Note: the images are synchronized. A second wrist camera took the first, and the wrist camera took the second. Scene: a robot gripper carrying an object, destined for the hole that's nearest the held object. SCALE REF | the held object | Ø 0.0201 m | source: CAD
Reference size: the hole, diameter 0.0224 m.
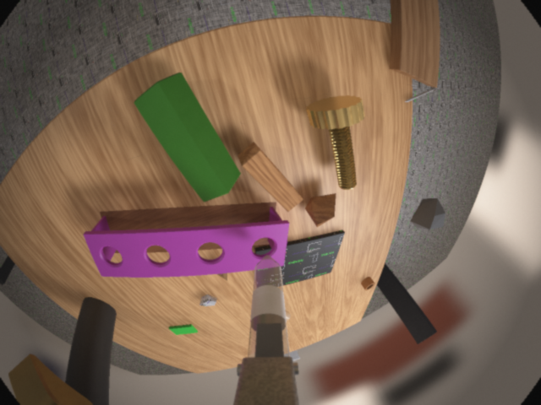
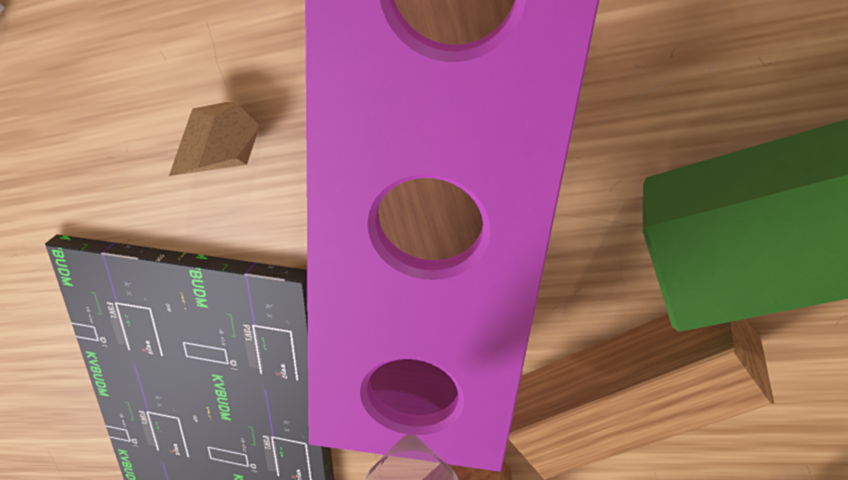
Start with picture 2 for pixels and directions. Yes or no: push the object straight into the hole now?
No. Tilt the object's tail end 5° to the left and 16° further from the camera, pivoting on its tip. Shift the object 1.4 mm to the left. Then push it straight in.
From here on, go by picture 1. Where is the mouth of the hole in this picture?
[264, 248]
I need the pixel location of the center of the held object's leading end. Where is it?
[267, 257]
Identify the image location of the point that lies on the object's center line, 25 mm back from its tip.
[267, 275]
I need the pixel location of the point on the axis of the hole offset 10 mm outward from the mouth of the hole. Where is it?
[267, 255]
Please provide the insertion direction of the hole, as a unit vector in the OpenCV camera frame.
[-0.29, -0.40, 0.87]
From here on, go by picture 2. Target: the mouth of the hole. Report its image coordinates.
[411, 398]
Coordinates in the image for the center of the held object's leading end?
[410, 444]
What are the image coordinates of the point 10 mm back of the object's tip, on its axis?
[410, 470]
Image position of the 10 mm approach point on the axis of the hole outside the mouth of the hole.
[406, 429]
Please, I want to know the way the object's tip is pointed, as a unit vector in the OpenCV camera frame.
[-0.01, -0.30, 0.96]
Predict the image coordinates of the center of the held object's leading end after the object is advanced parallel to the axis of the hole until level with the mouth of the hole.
[417, 396]
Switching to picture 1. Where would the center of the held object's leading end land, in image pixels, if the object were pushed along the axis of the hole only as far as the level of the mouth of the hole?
[263, 247]
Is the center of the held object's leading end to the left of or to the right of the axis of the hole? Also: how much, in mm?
0.2 mm left
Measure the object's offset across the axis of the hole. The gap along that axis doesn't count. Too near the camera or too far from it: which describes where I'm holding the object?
Too near the camera.
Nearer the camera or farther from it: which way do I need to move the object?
Farther from it.
